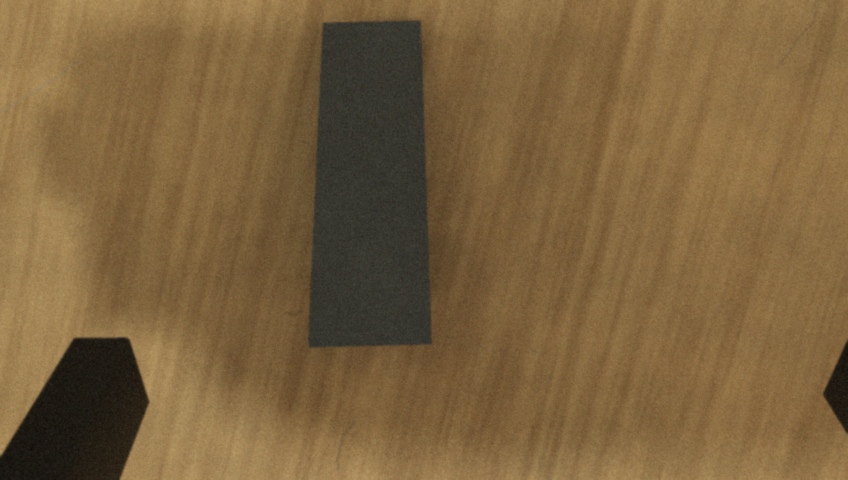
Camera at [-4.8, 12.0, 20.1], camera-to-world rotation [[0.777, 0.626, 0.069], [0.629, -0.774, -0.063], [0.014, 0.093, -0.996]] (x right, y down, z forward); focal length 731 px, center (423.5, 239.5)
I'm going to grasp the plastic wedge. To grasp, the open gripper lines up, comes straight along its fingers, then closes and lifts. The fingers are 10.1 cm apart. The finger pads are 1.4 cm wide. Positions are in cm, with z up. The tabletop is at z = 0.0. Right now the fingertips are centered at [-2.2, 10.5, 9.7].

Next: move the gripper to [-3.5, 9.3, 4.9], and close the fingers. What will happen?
It's held firmly, and lifts cleanly.

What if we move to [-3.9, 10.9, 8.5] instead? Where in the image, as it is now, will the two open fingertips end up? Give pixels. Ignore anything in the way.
[98, 268] and [733, 261]

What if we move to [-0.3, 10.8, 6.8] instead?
[290, 382] and [831, 376]

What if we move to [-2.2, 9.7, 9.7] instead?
[107, 413] and [800, 404]

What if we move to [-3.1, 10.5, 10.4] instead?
[65, 345] and [817, 336]

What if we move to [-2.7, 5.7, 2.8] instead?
[108, 431] and [526, 426]

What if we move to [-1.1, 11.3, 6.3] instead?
[275, 326] and [801, 320]
